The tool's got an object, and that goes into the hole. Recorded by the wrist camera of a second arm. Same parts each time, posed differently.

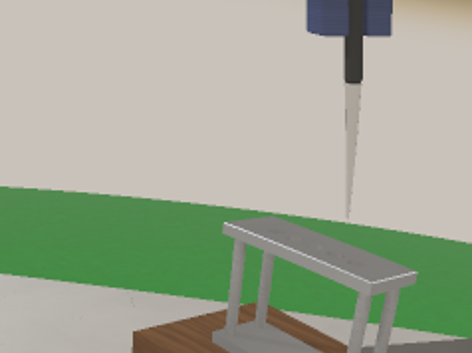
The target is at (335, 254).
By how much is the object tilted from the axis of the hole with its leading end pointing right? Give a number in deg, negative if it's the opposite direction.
4
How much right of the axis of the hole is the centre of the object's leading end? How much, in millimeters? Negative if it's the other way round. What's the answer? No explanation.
2.4
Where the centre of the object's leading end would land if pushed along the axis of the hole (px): (341, 256)

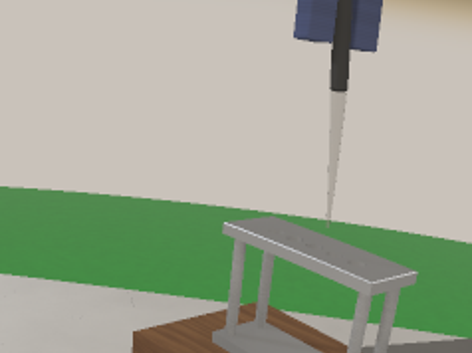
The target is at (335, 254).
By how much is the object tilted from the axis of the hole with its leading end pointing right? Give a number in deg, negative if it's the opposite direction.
2
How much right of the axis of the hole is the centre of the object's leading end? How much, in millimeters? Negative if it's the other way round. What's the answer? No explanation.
-4.2
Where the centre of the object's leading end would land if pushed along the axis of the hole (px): (323, 252)

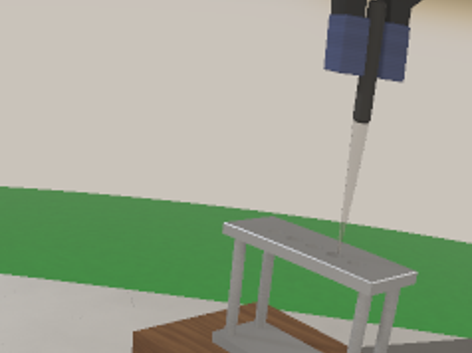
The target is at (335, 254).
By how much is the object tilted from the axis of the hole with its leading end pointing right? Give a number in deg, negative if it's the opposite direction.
-2
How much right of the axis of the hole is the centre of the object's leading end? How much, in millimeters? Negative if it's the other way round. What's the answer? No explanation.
0.9
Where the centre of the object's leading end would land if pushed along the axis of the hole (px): (337, 253)

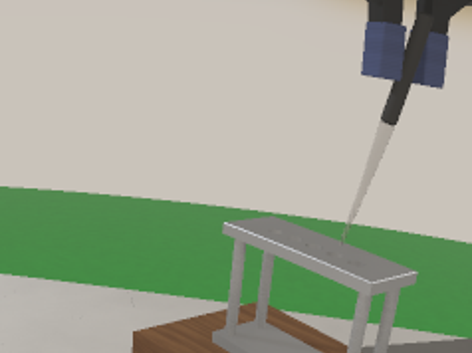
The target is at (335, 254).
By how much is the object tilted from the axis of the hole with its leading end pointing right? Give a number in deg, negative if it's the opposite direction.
-13
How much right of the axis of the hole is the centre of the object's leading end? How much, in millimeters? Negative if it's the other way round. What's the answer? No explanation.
1.5
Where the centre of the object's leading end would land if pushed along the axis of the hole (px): (339, 248)

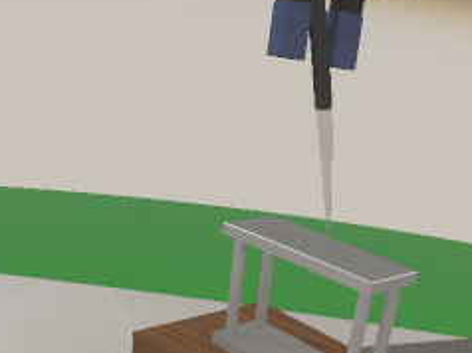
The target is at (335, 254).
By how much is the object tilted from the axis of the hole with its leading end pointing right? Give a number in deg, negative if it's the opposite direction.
9
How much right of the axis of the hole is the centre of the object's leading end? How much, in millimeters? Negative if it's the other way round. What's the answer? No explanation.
-3.3
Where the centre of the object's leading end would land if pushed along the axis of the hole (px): (327, 248)

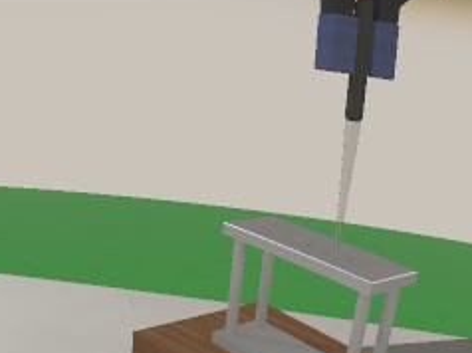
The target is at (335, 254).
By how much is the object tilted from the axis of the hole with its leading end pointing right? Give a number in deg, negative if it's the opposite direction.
0
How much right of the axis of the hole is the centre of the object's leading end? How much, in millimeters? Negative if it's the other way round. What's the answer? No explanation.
0.0
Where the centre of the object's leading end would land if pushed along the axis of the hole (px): (335, 254)

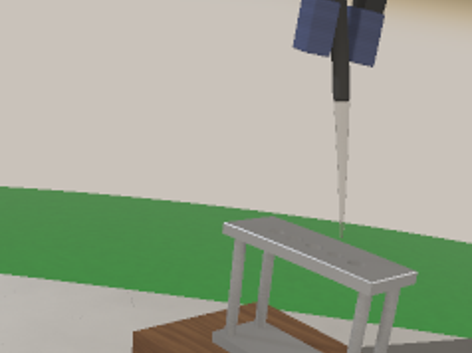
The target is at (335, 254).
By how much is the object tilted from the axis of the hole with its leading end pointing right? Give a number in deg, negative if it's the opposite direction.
7
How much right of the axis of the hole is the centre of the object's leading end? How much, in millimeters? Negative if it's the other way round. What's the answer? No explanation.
1.4
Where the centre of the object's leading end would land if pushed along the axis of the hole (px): (338, 253)

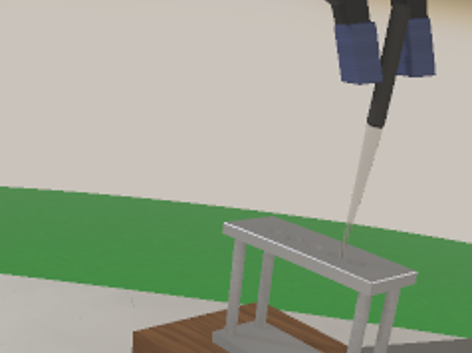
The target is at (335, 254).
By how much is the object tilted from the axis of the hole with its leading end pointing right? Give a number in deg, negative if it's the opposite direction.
-6
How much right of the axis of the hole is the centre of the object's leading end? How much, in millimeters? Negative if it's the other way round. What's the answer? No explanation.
2.0
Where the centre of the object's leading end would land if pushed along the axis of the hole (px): (340, 258)
